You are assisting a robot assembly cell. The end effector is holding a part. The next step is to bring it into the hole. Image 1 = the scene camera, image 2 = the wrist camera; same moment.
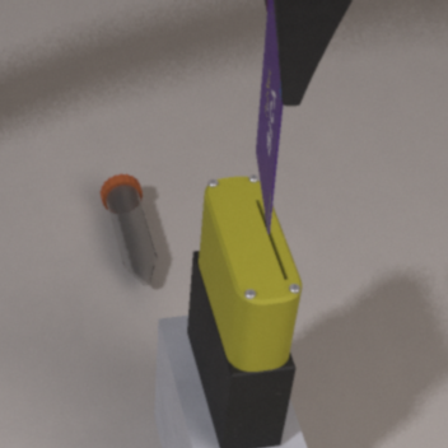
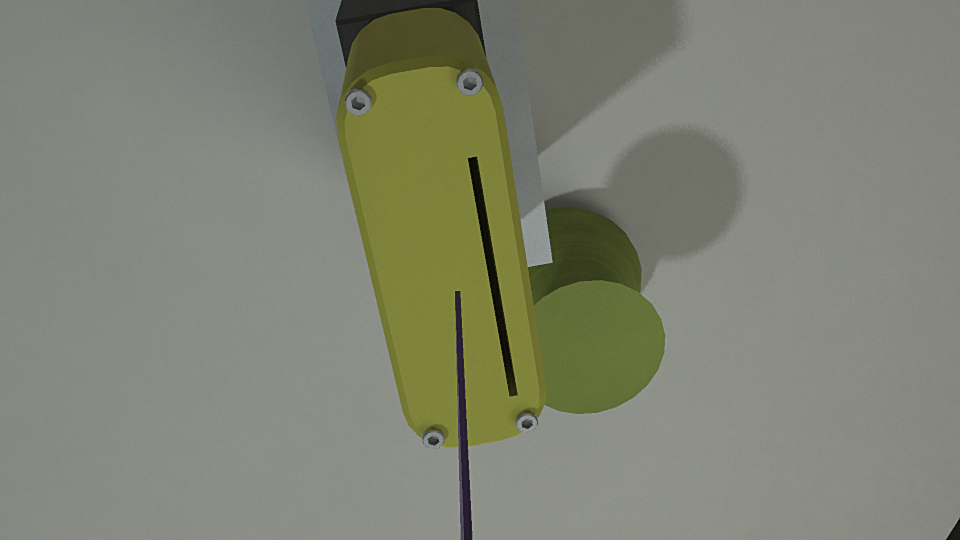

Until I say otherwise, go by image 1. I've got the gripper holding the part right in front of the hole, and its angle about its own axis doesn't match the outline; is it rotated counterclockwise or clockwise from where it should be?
It's rotated 9° clockwise from where it should be.
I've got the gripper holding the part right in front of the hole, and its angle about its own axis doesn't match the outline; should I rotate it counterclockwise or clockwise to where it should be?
Rotate it 9° counterclockwise.
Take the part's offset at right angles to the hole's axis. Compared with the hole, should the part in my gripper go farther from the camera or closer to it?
It should go farther from the camera.
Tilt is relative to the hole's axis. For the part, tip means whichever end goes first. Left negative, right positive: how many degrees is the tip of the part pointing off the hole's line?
2°
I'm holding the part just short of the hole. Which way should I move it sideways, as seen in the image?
Right.
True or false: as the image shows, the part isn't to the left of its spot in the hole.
False
